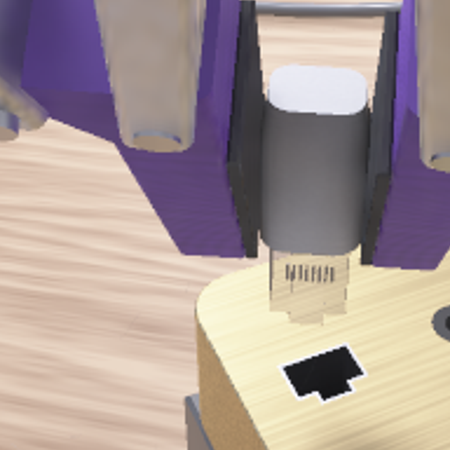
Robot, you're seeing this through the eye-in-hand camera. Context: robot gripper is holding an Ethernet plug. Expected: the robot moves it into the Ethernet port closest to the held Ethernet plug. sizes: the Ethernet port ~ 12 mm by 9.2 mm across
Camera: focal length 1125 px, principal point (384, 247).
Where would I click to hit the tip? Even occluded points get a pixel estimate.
(308, 298)

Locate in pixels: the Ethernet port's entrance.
(323, 371)

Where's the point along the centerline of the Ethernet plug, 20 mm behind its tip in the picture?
(312, 203)

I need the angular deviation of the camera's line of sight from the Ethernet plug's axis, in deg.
43°

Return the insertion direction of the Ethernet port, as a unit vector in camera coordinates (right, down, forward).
[-0.08, 0.71, 0.70]

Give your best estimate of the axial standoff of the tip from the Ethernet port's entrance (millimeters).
19 mm

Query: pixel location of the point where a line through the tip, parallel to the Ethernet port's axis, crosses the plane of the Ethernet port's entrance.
(304, 375)

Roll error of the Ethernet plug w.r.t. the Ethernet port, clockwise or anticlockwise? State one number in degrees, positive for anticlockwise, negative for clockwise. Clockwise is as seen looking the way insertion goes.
-28

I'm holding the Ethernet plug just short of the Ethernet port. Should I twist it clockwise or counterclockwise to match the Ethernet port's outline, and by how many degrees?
Counterclockwise, 28 degrees.

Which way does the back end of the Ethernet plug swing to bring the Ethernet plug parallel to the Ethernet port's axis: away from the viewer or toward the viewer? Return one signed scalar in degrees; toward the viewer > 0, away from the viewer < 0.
0

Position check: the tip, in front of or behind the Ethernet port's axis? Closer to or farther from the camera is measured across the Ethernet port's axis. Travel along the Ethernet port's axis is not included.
in front

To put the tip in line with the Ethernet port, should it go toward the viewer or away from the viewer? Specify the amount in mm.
away, 1 mm

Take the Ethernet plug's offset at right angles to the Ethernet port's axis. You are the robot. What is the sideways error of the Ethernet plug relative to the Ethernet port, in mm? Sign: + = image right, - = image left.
-3 mm

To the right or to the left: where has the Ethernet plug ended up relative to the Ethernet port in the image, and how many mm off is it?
To the left, 3 mm
